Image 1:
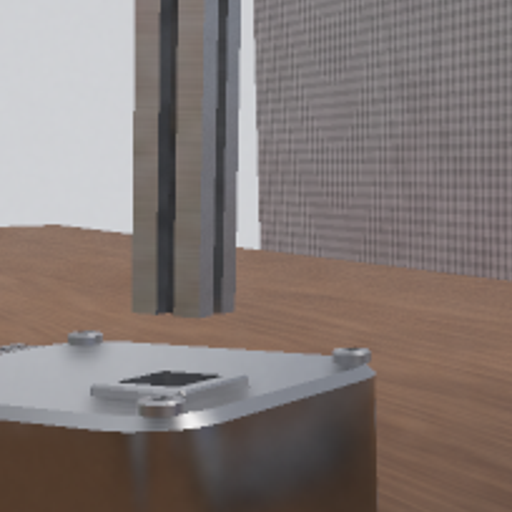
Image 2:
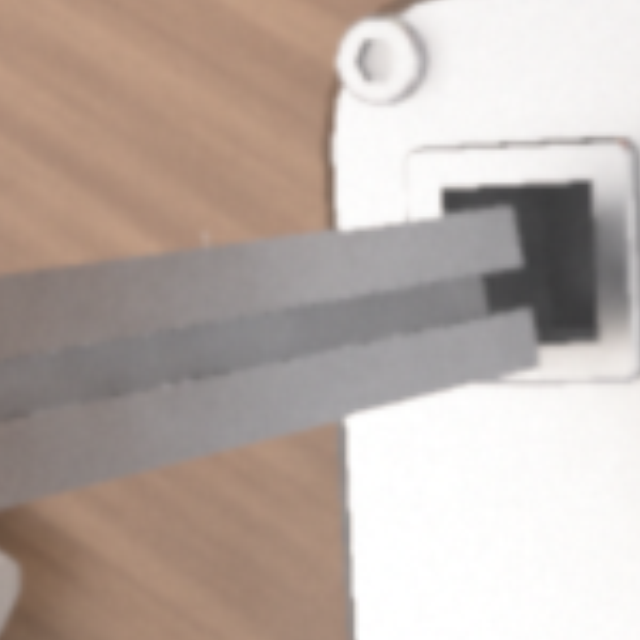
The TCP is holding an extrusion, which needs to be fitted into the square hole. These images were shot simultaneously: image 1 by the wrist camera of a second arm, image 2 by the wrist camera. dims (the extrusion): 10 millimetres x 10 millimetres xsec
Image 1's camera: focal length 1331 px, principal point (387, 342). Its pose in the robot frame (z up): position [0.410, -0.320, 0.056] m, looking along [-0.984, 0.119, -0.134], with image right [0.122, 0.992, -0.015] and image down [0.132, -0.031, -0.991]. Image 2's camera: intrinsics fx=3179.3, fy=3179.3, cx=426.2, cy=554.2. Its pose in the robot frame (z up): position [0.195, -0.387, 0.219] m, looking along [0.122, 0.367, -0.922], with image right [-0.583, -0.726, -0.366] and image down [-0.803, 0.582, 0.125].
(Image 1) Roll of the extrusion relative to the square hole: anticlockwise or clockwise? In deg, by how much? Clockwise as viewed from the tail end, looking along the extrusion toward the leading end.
7.9° anticlockwise
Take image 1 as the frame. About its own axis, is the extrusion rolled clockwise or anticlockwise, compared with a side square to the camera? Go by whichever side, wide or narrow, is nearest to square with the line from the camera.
Clockwise
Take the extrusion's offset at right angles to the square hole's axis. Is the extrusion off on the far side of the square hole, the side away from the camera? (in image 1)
Yes
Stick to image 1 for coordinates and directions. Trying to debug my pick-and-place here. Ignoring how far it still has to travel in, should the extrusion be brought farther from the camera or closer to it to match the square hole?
Closer
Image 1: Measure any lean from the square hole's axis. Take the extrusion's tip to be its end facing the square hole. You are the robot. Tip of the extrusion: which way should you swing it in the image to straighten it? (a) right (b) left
a
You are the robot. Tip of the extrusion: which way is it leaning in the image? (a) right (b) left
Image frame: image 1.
b
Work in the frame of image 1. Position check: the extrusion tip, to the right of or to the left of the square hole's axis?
Right
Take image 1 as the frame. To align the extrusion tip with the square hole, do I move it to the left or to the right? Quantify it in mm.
2.1 mm left
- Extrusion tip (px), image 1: (184, 312)
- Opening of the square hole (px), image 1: (170, 378)
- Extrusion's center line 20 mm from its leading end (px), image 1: (186, 160)
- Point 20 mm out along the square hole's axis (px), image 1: (165, 228)
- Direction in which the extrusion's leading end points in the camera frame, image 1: [-0.04, 0.99, 0.13]
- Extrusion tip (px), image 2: (452, 300)
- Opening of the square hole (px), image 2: (518, 264)
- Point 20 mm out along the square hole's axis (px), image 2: (401, 278)
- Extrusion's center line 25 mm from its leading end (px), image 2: (270, 336)
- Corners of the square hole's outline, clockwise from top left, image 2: (439, 186), (592, 179), (599, 343), (446, 347)
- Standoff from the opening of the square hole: 8.8 mm
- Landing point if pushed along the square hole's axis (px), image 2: (501, 293)
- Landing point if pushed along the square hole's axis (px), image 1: (186, 377)
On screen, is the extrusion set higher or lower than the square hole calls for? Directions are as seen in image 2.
lower
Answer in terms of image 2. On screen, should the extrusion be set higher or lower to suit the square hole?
higher
